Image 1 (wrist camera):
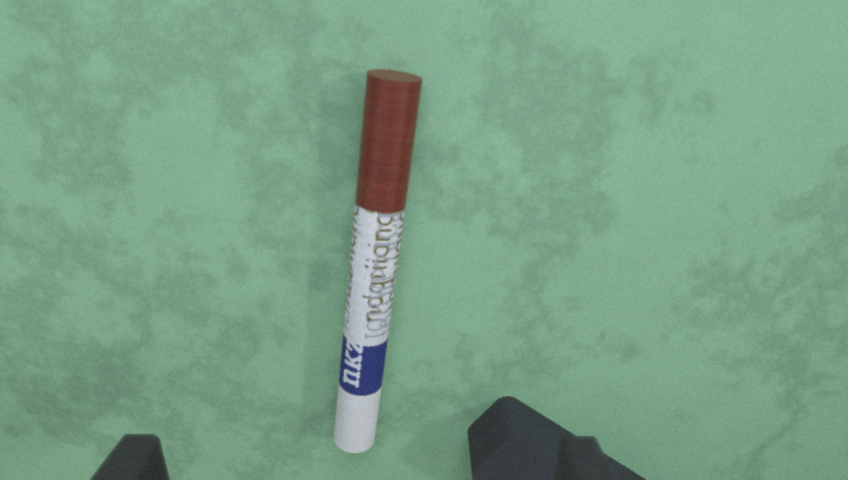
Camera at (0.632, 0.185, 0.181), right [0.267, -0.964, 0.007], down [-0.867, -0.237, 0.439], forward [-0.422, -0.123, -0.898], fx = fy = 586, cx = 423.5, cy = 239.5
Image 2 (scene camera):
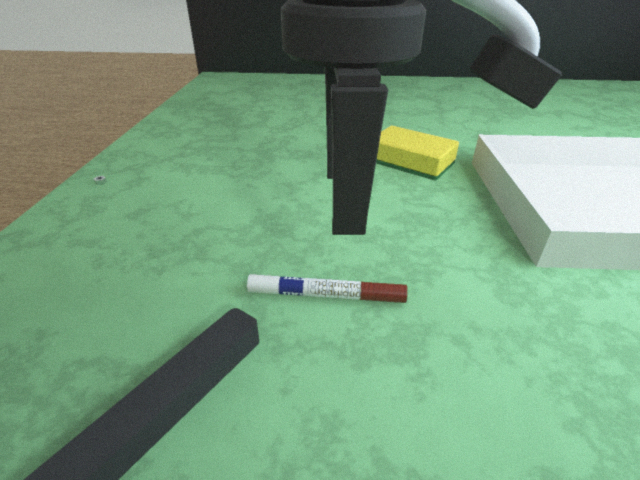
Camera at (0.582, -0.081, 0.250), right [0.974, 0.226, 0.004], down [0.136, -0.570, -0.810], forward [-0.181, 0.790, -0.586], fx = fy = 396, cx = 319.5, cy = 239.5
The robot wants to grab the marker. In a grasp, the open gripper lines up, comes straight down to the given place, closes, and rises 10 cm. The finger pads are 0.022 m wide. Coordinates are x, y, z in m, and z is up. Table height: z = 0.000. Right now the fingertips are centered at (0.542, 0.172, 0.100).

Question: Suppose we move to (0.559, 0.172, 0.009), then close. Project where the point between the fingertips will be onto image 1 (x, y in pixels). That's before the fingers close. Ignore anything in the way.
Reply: (399, 209)

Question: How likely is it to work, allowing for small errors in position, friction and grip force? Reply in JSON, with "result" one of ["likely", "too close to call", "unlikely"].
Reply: {"result": "too close to call"}

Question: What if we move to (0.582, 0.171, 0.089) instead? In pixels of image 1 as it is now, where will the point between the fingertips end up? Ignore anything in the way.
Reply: (420, 274)

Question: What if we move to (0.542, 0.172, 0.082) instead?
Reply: (369, 411)

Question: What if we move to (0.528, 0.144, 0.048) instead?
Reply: (462, 384)

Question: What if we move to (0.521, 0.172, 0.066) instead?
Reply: (356, 427)

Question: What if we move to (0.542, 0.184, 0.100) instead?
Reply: (299, 466)
